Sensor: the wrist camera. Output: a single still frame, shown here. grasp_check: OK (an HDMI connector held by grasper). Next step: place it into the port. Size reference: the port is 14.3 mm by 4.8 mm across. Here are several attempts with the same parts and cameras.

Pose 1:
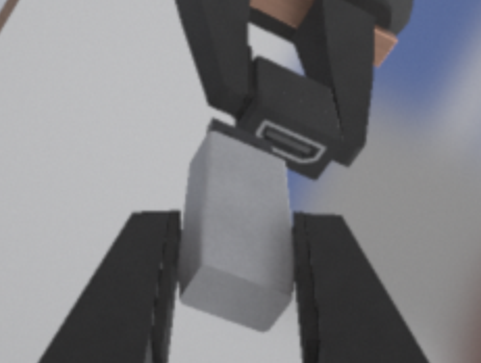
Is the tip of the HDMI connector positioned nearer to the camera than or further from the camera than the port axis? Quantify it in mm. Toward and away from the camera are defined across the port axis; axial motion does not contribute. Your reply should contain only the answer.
nearer, 7.5 mm
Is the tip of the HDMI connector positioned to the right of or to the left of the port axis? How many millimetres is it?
left, 11.1 mm
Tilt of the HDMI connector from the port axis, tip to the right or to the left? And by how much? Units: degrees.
0°
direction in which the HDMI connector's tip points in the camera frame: [0.02, -0.48, 0.88]

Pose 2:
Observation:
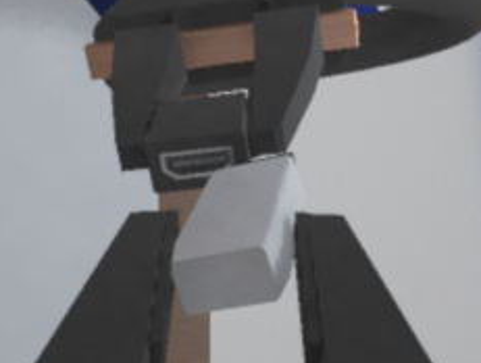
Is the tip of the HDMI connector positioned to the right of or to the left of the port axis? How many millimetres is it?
right, 14.4 mm
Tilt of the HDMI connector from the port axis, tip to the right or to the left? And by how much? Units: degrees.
right, 9°
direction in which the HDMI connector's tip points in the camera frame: [0.19, -0.25, 0.95]

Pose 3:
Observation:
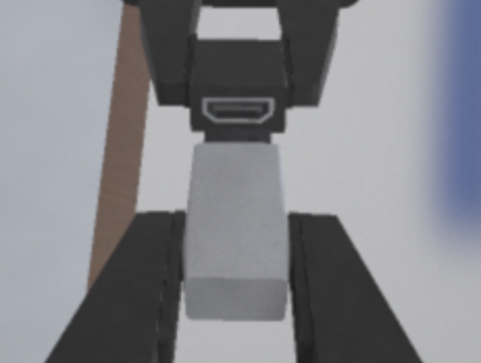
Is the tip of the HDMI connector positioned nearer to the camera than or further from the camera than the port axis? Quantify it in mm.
0.0 mm
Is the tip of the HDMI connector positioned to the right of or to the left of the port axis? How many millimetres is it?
0.0 mm
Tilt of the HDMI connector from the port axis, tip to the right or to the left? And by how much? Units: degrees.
0°
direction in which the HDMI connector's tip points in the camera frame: [0.02, -0.48, 0.88]

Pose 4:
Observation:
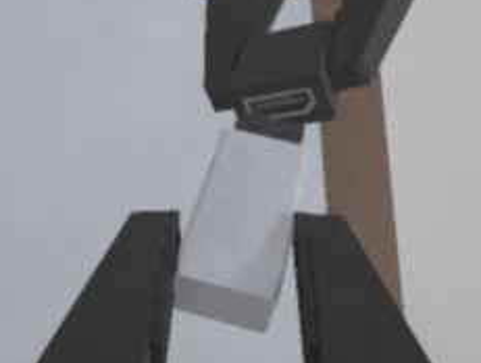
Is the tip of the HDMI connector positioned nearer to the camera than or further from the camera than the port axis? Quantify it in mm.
nearer, 1.7 mm
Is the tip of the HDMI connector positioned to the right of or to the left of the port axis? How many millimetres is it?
left, 0.7 mm
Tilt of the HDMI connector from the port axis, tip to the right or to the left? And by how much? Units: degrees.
0°
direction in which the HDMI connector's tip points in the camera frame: [0.23, -0.57, 0.79]
